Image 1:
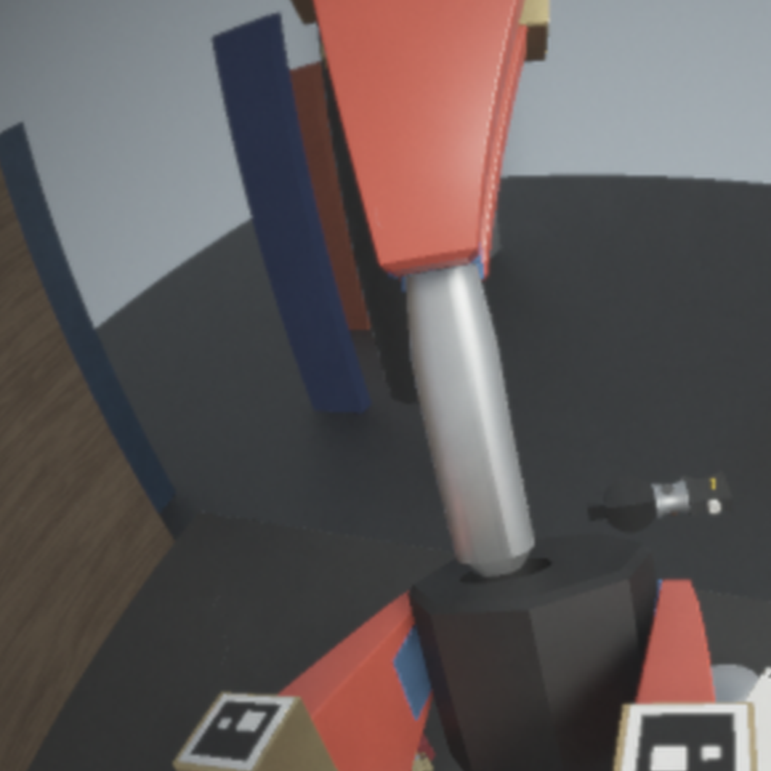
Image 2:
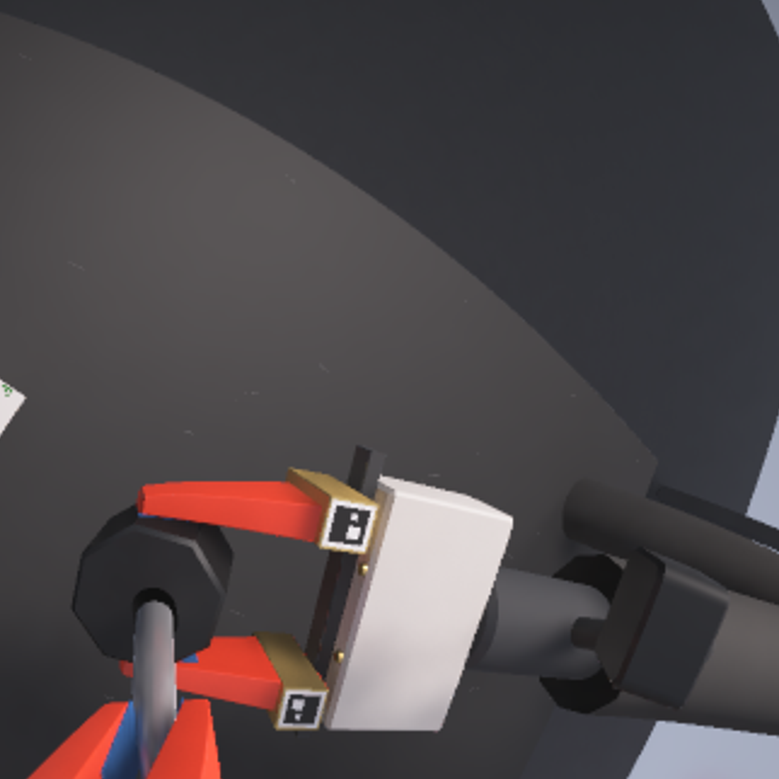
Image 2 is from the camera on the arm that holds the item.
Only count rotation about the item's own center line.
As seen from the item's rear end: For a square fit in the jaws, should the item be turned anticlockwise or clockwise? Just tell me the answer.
anticlockwise
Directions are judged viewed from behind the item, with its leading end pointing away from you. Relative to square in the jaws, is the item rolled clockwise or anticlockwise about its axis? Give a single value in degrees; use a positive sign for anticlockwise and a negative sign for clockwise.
-8.3
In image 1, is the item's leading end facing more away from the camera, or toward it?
away
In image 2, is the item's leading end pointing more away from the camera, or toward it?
away
